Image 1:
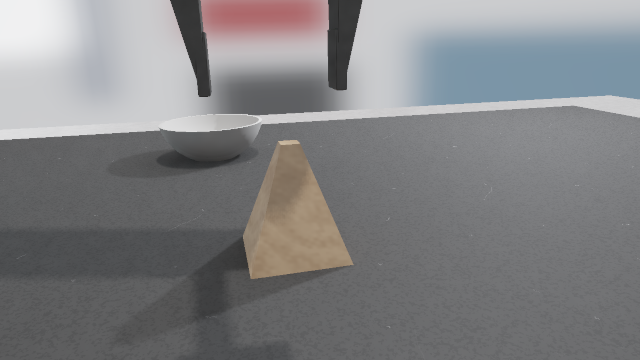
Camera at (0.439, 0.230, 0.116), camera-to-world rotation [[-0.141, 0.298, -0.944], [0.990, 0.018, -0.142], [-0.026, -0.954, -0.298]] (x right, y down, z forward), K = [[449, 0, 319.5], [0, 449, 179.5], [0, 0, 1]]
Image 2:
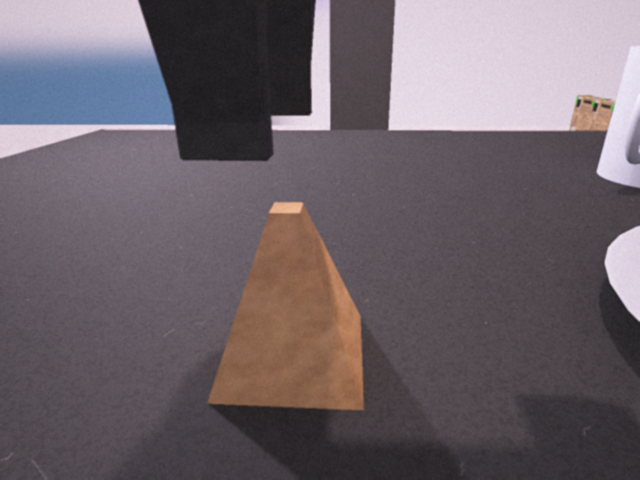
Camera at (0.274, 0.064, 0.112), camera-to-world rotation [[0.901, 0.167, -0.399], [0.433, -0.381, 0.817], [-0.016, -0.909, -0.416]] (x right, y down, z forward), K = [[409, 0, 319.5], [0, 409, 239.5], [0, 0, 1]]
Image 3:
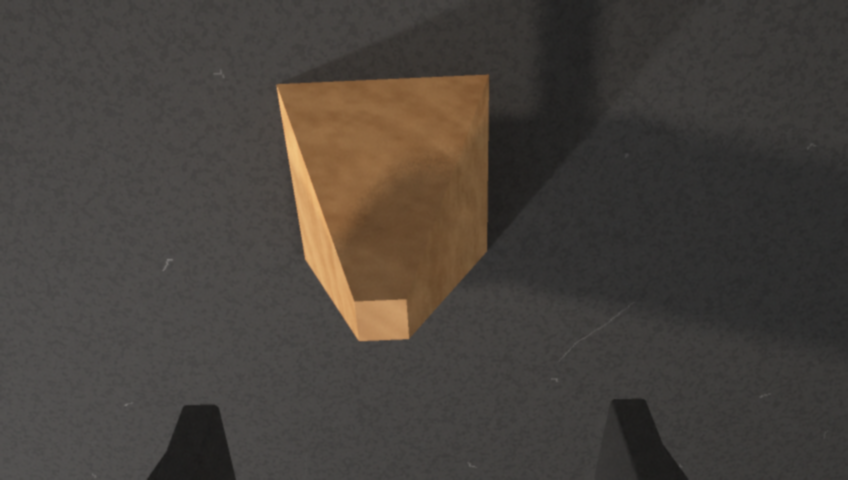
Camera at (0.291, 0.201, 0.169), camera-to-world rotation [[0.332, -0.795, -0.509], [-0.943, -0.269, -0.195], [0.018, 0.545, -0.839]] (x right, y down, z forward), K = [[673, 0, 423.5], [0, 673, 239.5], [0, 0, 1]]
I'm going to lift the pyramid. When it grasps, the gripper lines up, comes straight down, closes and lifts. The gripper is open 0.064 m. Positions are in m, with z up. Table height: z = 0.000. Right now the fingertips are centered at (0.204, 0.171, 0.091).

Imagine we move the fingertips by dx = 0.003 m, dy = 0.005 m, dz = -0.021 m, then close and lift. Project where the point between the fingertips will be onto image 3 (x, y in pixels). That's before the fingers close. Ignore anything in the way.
(398, 338)

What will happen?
The fingers miss it, and close on air.
